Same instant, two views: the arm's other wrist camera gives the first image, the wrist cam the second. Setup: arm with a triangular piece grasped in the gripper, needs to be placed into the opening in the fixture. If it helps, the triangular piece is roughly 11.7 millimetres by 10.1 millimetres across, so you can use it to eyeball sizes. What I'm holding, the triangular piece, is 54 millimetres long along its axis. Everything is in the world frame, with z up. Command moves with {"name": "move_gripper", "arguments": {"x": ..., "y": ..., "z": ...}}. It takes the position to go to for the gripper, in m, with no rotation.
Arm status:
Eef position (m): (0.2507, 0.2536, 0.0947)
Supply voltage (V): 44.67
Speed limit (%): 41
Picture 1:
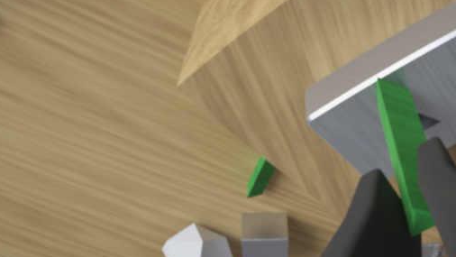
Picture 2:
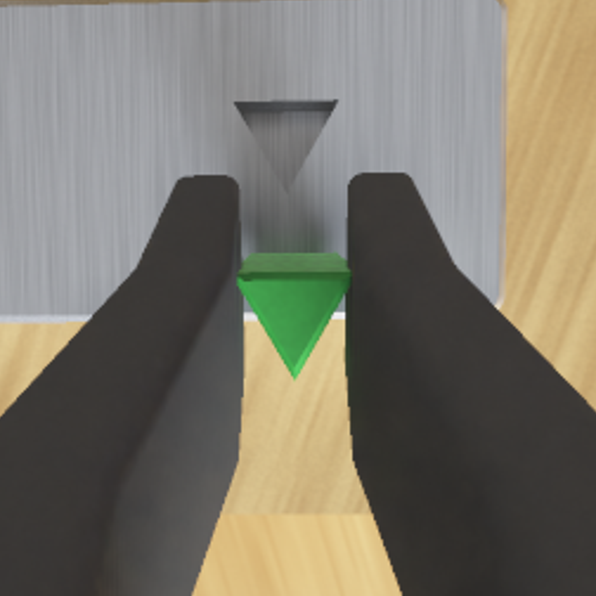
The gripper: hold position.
{"name": "move_gripper", "arguments": {"x": 0.2507, "y": 0.2536, "z": 0.0947}}
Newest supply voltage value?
44.67 V
